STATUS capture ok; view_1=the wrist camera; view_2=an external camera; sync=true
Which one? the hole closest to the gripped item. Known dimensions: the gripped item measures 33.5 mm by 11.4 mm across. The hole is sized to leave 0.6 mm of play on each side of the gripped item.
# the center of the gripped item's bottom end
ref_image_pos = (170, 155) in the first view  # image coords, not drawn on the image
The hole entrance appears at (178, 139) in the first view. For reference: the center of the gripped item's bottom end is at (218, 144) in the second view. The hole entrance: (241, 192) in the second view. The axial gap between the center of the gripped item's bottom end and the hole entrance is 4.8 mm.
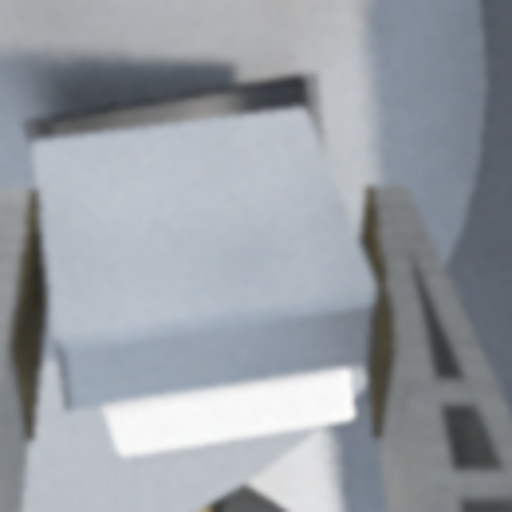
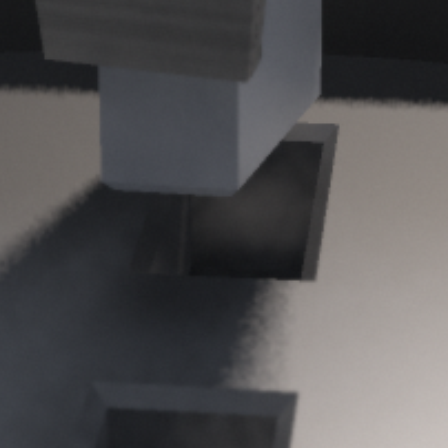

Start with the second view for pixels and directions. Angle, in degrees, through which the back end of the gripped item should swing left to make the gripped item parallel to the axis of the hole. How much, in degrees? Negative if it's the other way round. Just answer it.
-1
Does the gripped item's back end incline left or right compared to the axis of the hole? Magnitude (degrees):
1° left
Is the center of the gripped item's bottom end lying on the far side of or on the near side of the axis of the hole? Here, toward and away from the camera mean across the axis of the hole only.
near side
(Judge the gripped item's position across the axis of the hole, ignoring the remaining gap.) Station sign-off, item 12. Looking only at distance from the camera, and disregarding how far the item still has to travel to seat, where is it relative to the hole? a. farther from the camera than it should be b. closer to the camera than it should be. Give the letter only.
b
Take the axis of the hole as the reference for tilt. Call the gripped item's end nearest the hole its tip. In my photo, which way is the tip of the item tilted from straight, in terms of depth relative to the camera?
Toward the camera
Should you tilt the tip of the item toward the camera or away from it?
away
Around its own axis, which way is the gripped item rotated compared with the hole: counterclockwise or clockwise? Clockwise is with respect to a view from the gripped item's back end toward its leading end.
clockwise
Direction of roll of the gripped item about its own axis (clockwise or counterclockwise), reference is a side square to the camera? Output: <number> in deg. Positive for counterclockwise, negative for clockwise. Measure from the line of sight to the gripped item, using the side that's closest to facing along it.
-14
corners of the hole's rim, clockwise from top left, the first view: (34, 126), (307, 80), (315, 152), (56, 196)
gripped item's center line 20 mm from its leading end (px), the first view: (199, 270)
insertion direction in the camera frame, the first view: [-0.08, -0.65, 0.75]
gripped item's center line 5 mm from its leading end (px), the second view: (218, 88)
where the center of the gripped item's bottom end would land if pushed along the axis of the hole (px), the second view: (217, 195)
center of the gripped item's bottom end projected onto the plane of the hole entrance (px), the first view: (168, 129)
